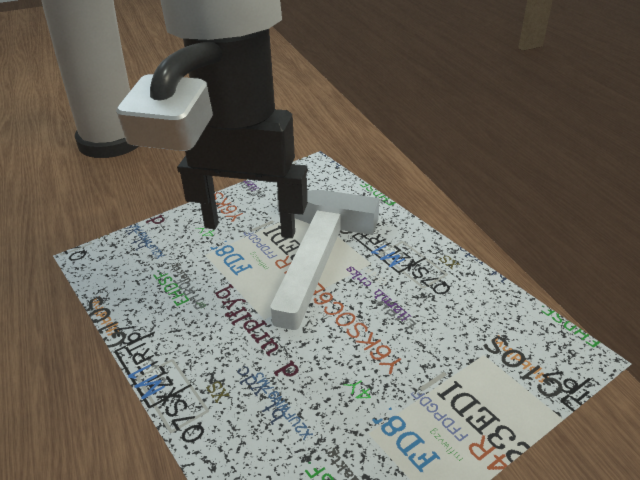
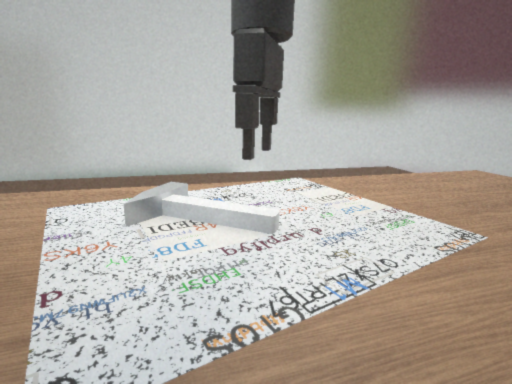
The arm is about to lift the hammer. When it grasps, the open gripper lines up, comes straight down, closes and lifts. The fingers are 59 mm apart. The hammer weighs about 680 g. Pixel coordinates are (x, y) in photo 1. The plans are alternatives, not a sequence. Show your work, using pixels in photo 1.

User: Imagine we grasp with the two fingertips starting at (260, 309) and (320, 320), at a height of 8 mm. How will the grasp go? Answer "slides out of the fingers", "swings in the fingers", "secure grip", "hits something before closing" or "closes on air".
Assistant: Way in: clear.
The fingers overlap it by 15 mm from their tips.
Width at the pads: 26 mm
Once gripped, the pads press on it head-on.
Weight: about 680 g
Center of mass: (333, 214), 154 mm horizontally from the middle of where it's gripped
That's more twist than the pads can resist.
Answer: swings in the fingers

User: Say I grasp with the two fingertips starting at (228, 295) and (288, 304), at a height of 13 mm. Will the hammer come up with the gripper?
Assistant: Way in: a finger hits the hammer at (289, 295).
Answer: No.
